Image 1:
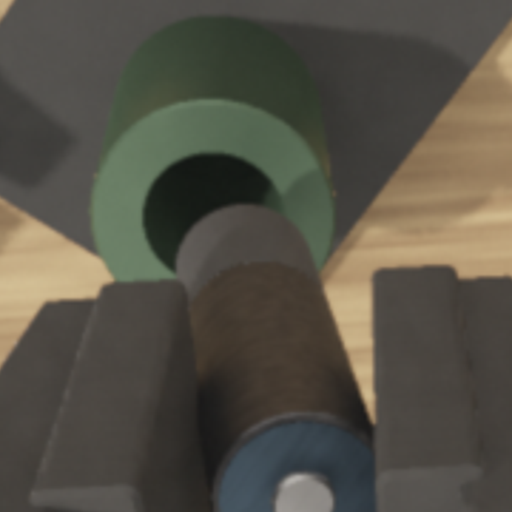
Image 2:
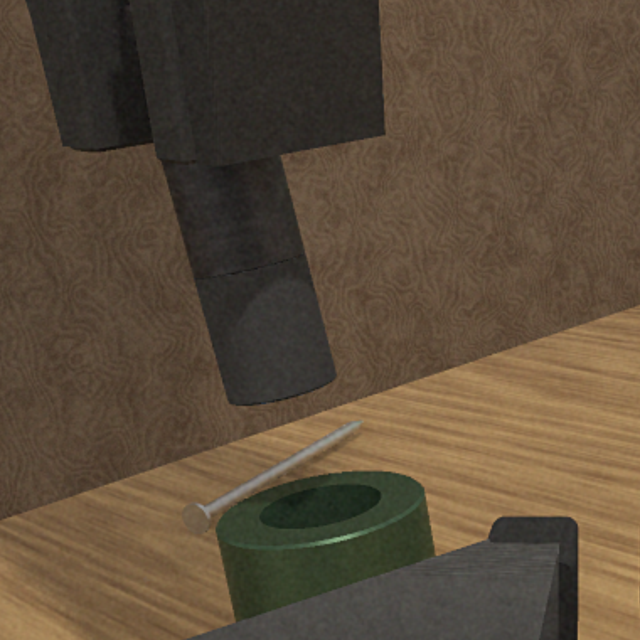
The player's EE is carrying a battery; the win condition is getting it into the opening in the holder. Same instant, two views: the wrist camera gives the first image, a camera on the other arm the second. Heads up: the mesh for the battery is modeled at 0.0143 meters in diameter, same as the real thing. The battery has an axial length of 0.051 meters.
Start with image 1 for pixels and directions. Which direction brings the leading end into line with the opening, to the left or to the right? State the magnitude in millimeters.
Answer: 3 mm left

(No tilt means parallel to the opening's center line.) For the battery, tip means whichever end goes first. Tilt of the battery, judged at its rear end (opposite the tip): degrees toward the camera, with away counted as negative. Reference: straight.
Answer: 2°

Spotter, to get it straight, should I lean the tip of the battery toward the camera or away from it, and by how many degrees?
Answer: Toward the camera, 2°

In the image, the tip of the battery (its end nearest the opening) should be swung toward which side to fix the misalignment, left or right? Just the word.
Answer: right
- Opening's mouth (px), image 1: (214, 220)
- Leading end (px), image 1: (244, 269)
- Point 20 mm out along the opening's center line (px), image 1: (211, 290)
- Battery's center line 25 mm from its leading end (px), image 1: (269, 366)
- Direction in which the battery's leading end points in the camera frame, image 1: [-0.20, -0.45, 0.87]
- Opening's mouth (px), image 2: (320, 505)
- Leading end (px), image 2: (283, 390)
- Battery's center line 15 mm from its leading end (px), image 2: (253, 278)
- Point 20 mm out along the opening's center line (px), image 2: (292, 359)
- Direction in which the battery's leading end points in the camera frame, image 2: [0.20, 0.94, 0.26]
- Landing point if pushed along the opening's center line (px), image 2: (305, 501)
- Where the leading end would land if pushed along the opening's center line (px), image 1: (244, 216)

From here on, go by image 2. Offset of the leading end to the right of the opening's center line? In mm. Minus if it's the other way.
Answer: -2

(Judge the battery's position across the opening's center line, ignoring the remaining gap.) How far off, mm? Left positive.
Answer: 2 mm
